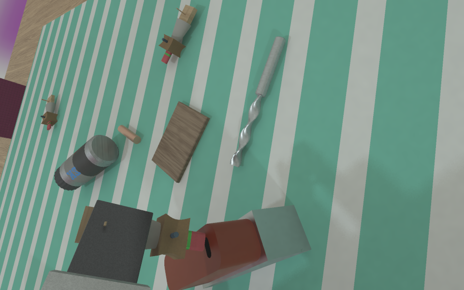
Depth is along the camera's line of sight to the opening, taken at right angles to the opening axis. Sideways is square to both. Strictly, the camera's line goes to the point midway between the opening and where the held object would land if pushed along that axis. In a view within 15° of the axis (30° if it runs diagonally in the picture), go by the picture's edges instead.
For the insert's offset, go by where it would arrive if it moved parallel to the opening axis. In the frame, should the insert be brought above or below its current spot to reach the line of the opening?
Below
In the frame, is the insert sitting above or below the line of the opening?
Above
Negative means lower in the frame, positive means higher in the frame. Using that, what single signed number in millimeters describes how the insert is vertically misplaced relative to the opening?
+3 mm
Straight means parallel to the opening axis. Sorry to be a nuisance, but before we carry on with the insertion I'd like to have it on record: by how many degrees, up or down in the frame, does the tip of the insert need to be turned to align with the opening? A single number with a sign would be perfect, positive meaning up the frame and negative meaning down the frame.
+15.9°
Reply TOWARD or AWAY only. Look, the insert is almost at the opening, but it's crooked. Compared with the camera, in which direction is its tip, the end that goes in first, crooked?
TOWARD
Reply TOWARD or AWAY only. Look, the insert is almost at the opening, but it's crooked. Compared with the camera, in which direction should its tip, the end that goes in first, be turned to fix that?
AWAY
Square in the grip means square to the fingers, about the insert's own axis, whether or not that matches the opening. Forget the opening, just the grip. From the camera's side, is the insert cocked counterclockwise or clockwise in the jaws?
clockwise
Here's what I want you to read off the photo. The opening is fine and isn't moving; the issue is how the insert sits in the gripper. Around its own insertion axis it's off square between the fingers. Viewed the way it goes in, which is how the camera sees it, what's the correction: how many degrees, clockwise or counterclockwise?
22.1 degrees counterclockwise
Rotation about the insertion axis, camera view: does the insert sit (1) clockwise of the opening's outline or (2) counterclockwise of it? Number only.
1
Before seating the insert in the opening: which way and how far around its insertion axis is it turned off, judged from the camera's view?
clockwise 12.7°
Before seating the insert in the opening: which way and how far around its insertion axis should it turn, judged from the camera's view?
counterclockwise 12.7°
